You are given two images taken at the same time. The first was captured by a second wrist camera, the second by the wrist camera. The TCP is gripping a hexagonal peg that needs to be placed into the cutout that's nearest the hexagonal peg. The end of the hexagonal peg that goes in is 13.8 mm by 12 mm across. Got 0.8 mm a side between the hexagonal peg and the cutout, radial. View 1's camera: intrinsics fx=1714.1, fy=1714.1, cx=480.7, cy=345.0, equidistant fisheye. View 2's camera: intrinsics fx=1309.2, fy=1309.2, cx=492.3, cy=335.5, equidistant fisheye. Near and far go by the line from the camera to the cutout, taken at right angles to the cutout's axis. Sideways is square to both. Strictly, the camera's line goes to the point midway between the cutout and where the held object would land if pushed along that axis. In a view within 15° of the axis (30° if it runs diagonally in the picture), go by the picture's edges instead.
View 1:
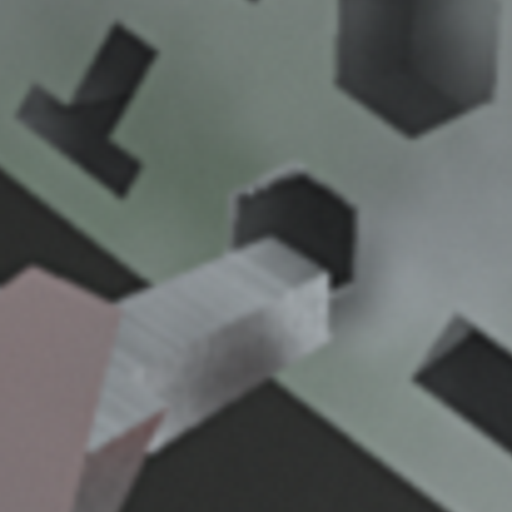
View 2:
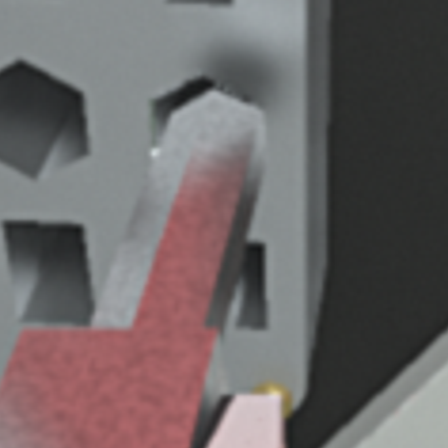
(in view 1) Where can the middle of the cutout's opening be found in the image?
(291, 240)
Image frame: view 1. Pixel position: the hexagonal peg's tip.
(274, 303)
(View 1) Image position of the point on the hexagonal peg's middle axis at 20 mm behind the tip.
(191, 347)
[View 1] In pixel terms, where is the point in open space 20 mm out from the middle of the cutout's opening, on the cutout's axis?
(212, 275)
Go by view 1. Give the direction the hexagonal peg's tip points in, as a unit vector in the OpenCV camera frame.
[0.27, -0.22, 0.94]
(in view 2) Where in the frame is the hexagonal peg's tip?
(220, 134)
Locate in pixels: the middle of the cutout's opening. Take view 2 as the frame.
(203, 128)
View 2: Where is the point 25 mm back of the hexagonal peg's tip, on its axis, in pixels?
(183, 248)
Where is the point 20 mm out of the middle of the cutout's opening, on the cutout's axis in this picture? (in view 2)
(174, 212)
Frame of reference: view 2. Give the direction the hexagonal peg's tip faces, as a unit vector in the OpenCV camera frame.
[0.00, -0.64, 0.77]
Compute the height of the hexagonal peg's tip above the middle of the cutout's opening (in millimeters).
7.3 mm
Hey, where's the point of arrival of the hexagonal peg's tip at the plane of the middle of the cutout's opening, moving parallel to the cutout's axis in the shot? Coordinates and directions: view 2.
(230, 106)
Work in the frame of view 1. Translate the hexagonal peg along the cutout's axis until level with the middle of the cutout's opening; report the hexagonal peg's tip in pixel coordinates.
(301, 289)
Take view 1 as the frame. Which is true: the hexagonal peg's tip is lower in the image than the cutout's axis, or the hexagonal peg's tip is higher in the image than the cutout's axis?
lower
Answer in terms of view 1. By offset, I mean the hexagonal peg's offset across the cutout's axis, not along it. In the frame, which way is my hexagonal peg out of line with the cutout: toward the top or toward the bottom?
bottom
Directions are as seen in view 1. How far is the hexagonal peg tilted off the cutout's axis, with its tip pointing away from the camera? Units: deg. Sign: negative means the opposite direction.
0
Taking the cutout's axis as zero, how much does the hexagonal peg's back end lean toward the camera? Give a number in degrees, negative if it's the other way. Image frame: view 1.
0
